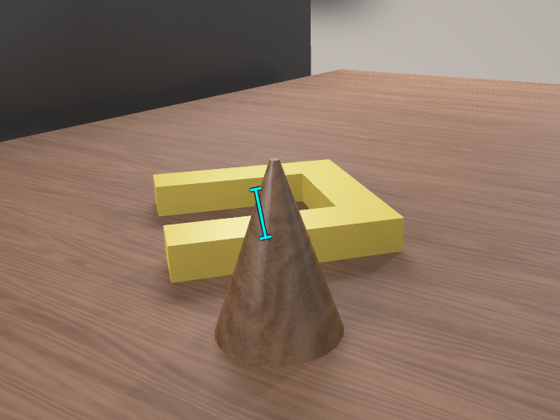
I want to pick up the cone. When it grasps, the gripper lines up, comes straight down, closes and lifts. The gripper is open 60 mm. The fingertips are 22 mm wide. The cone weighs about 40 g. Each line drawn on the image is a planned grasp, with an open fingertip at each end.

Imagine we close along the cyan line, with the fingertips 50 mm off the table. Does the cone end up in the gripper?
Yes.
